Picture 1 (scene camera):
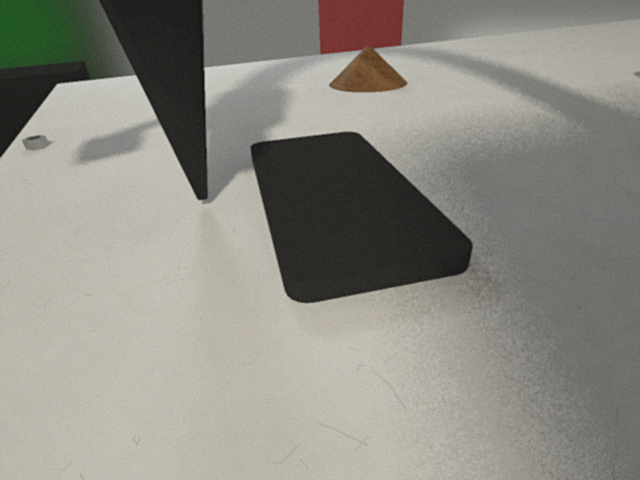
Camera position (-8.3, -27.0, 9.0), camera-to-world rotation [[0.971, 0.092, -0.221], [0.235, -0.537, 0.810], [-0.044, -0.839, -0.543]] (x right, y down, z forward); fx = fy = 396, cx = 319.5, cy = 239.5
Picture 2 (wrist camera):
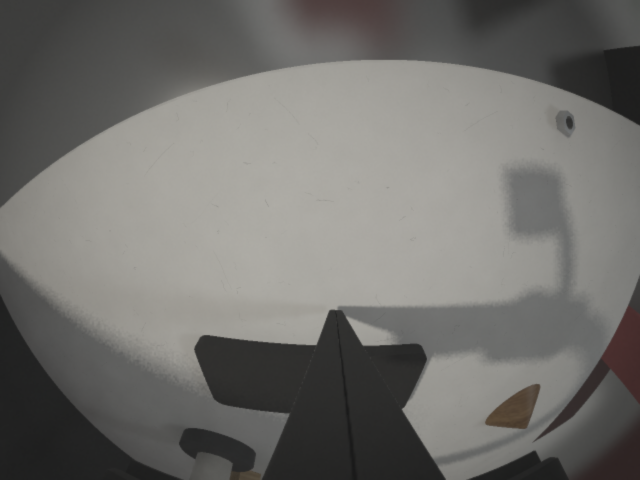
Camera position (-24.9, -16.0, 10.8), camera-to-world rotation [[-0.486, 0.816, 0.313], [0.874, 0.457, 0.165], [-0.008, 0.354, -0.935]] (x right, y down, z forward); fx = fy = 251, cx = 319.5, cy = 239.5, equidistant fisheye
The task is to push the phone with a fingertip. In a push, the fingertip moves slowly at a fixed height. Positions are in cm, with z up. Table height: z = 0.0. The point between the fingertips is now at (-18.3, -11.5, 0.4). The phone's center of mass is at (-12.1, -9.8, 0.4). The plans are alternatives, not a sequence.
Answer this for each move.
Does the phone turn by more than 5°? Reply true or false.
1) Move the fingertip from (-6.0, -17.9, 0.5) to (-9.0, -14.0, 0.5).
false
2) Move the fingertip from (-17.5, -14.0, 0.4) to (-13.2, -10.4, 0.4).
false
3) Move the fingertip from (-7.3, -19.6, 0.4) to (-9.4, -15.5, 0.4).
false
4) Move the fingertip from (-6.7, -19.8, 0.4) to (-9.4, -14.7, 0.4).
false
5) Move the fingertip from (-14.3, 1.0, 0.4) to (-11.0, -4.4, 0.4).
true
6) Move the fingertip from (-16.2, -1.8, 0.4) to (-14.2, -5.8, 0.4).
false
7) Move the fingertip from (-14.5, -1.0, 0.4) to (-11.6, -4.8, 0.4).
true
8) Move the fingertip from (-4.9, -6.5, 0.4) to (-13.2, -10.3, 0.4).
false
